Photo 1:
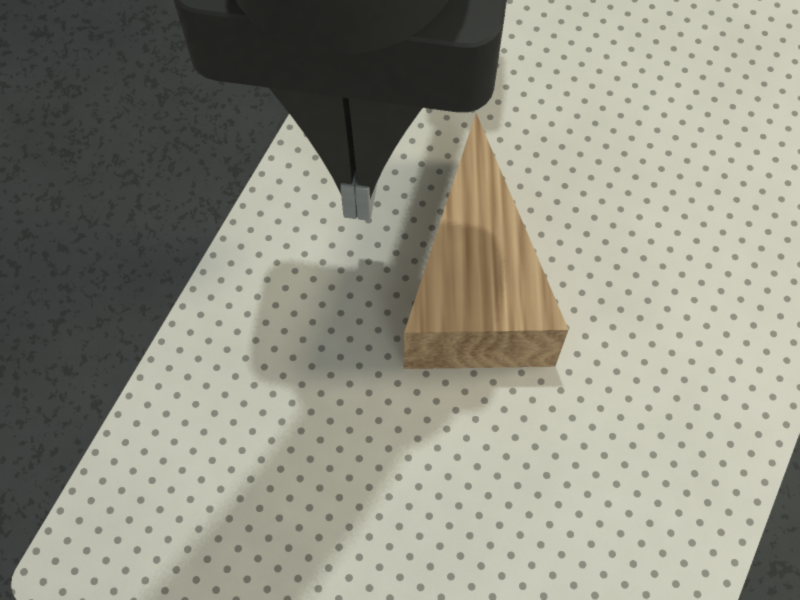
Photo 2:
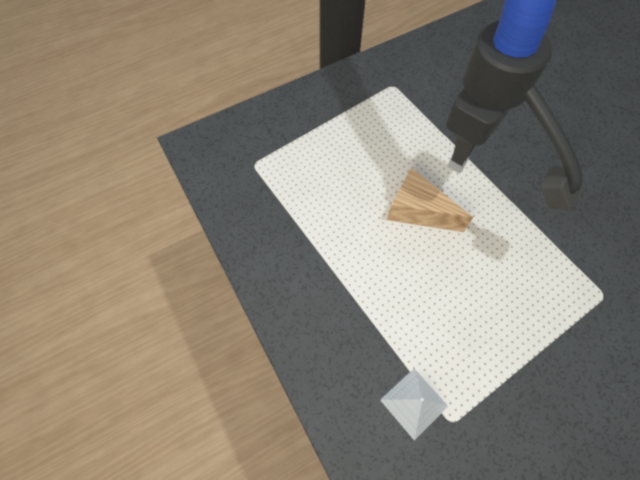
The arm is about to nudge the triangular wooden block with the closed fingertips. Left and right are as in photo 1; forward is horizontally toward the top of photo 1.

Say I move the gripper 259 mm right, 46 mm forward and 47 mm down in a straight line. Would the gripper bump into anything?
No
